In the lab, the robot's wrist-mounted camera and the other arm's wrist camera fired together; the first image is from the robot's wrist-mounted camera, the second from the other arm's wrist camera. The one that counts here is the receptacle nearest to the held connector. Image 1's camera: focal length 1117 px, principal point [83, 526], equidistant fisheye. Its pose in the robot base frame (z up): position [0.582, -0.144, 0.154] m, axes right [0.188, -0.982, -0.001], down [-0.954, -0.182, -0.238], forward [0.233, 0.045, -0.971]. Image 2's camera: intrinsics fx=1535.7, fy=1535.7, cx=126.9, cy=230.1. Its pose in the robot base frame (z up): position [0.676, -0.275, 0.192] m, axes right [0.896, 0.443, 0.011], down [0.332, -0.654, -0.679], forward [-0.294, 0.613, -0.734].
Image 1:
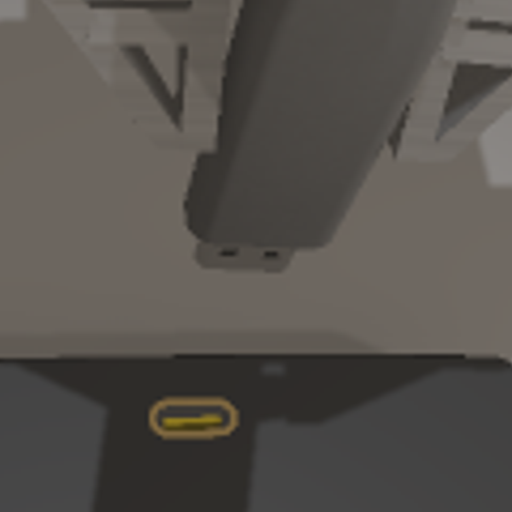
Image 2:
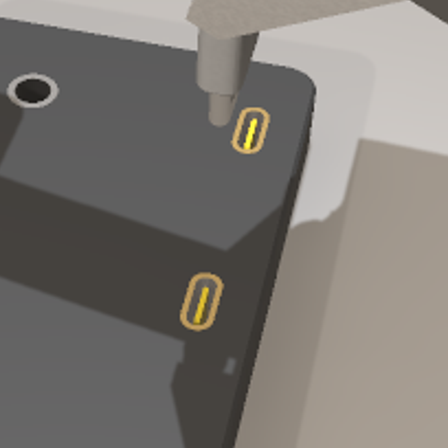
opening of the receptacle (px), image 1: [193, 417]
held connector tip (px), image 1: [241, 259]
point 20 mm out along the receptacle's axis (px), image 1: [212, 351]
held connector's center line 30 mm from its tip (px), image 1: [332, 43]
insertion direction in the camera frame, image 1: [0.00, 0.24, 0.97]
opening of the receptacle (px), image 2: [201, 301]
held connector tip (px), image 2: [225, 102]
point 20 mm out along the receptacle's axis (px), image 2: [209, 200]
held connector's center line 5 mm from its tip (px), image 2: [226, 72]
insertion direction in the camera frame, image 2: [-0.01, 0.68, 0.73]
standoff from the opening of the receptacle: 38 mm
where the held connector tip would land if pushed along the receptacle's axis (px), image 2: [209, 307]
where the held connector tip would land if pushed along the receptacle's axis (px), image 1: [199, 408]
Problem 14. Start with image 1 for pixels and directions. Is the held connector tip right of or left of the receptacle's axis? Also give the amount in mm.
0 mm
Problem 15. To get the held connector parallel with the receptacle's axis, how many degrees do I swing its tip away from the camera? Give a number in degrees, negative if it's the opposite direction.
+1
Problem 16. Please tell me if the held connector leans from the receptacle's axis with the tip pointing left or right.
left
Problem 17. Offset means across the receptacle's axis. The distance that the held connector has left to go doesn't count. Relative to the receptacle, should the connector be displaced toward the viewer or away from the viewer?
Toward the viewer
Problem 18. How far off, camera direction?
1 mm too far from the camera.
